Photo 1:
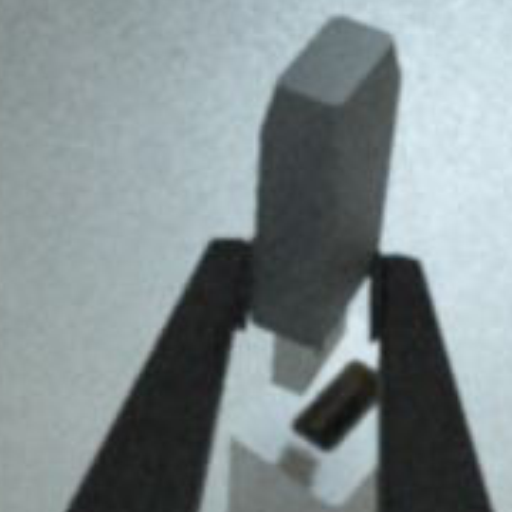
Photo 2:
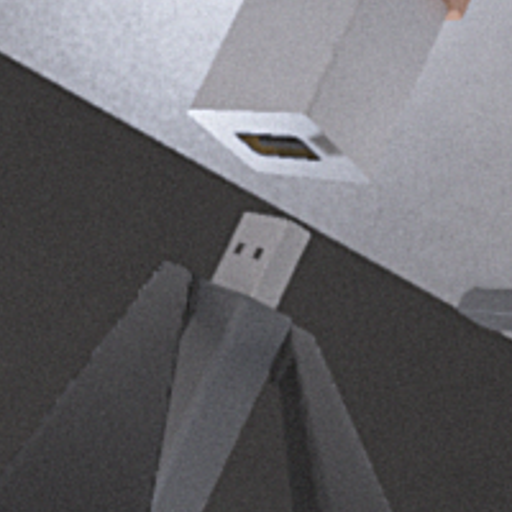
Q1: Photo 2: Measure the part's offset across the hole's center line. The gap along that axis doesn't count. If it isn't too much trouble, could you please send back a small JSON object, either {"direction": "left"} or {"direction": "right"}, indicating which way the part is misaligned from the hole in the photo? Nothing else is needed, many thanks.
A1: {"direction": "right"}

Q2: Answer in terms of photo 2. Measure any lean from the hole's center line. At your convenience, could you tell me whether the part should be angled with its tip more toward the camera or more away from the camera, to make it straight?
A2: Away

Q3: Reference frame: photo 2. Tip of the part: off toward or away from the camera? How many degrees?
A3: Toward, 5°

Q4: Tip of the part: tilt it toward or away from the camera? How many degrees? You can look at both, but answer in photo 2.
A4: Away, 5°
